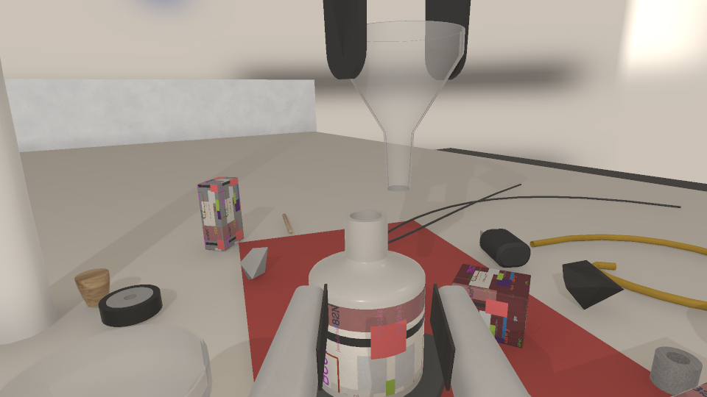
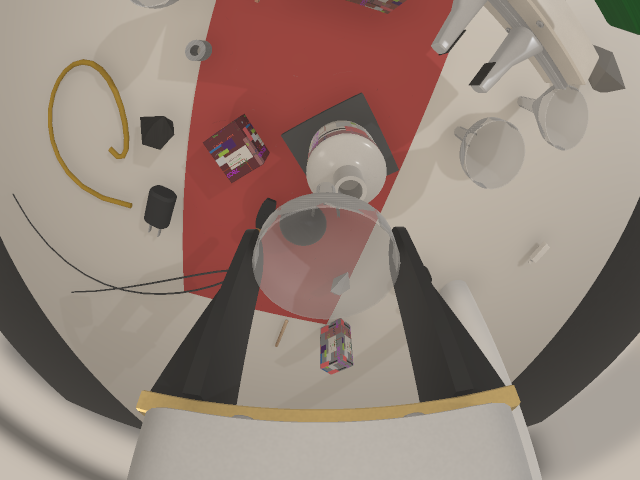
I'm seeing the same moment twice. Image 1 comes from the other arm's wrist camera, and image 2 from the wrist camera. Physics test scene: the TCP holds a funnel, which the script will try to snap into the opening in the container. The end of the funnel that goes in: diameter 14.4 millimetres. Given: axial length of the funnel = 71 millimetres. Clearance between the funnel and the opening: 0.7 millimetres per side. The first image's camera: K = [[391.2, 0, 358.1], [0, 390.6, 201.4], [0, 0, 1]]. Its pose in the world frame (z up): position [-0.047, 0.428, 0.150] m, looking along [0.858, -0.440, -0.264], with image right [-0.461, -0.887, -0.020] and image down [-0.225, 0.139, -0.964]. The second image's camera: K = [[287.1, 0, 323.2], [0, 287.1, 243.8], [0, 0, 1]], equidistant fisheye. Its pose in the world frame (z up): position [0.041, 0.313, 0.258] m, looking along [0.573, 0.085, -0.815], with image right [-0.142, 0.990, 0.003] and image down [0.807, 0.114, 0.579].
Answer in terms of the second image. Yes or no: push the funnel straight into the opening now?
No. Shift the funnel 14.9 mm to the right and 7.9 mm further from the camera. Then slide it straight in.
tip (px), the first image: [398, 188]
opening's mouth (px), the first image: [365, 215]
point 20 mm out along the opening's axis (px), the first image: [365, 175]
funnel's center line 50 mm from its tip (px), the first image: [399, 83]
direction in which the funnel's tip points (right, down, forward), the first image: [0.02, 0.97, 0.25]
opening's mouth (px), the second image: [350, 191]
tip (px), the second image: [325, 190]
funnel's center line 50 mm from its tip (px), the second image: [326, 239]
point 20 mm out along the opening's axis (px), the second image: [353, 206]
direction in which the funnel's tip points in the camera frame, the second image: [0.00, -0.59, 0.81]
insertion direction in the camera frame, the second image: [0.00, -0.58, 0.82]
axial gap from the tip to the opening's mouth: 12.0 mm
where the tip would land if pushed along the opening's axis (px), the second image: [325, 182]
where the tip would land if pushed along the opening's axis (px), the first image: [398, 212]
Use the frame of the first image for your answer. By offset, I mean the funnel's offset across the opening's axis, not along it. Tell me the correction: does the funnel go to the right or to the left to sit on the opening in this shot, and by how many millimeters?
To the left, 16.0 millimeters
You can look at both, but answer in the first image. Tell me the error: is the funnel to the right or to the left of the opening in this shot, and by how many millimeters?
To the right, 16.0 millimeters
